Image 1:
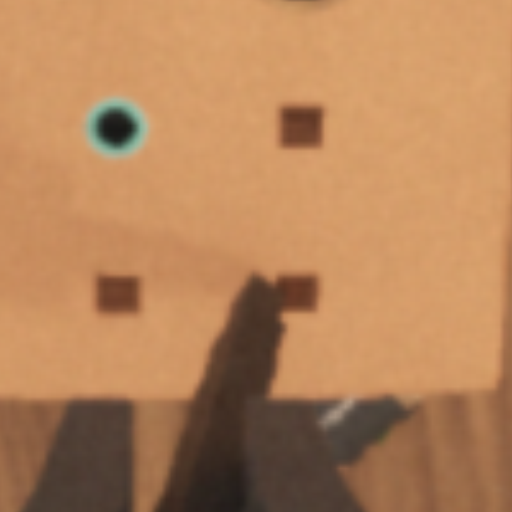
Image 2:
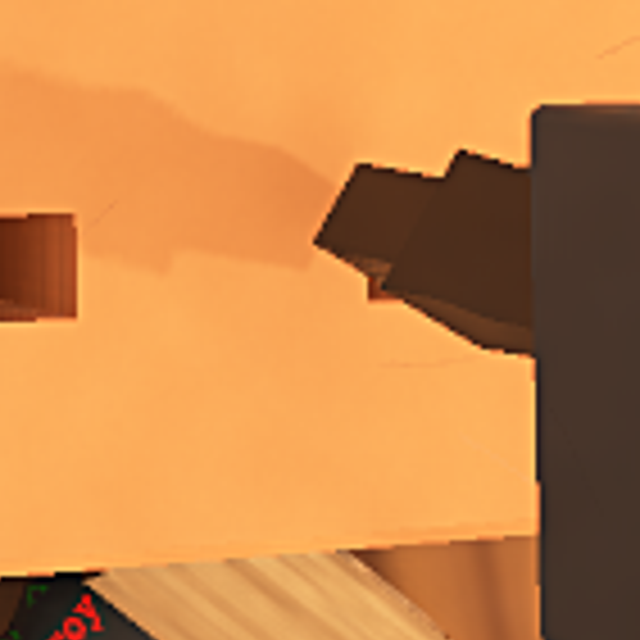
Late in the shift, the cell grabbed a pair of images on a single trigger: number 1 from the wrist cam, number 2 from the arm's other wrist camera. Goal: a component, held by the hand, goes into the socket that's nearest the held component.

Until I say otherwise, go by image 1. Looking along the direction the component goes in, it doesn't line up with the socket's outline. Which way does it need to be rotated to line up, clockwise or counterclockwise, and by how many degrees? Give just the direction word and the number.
counterclockwise 32
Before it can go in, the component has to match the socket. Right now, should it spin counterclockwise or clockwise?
counterclockwise
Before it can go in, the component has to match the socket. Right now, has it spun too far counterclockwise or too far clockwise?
clockwise
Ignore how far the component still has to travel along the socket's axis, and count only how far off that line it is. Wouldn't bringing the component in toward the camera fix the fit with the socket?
No
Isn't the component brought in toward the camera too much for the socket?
Yes
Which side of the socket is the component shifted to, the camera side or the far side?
The camera side, 3 mm.
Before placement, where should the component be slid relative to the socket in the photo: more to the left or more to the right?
It should be slid more to the right.
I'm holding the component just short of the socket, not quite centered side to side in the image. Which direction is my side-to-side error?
Leftward.
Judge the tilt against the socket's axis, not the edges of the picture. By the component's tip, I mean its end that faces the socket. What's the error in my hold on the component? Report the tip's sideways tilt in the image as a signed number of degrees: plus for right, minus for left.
10°
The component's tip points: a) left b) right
b
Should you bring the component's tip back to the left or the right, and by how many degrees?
The left, 10°
